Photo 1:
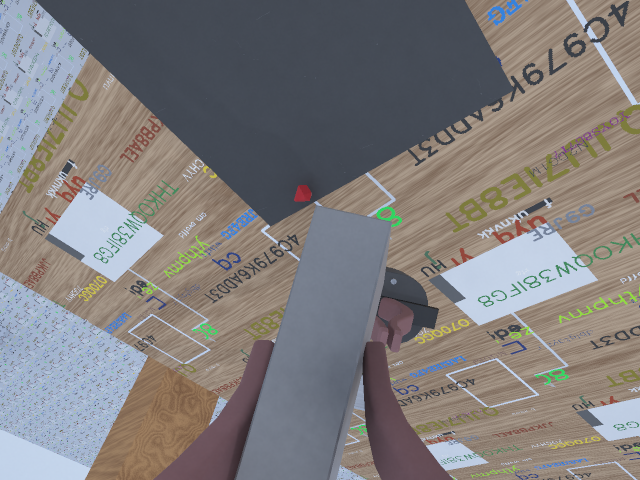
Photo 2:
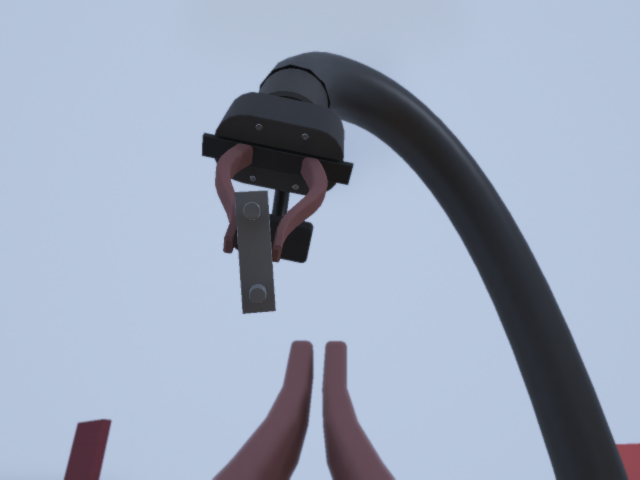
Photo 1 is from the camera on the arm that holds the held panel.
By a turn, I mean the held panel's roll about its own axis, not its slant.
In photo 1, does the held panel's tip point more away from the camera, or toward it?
away

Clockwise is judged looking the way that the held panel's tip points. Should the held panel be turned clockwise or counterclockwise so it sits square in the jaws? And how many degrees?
15 deg counterclockwise
